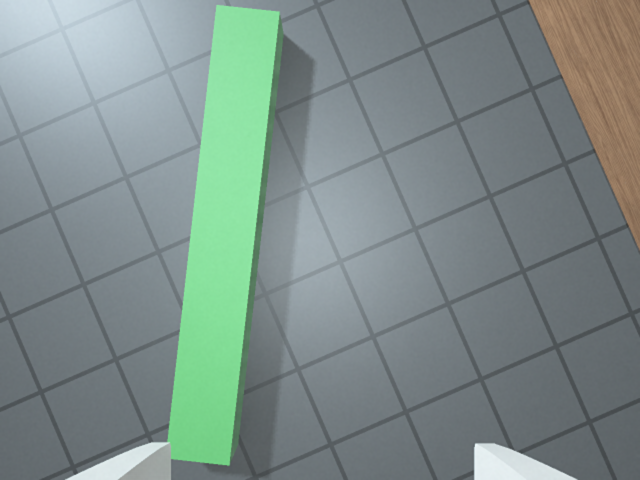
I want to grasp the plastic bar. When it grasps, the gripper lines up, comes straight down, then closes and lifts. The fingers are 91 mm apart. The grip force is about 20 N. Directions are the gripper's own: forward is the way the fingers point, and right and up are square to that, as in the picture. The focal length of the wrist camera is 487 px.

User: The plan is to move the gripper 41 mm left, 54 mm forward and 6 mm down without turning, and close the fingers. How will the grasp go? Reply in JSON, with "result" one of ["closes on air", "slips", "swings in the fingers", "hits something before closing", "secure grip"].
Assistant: {"result": "secure grip"}

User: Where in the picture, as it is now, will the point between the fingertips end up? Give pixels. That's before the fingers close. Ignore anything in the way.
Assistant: [222, 418]

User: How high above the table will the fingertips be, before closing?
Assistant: 4 mm
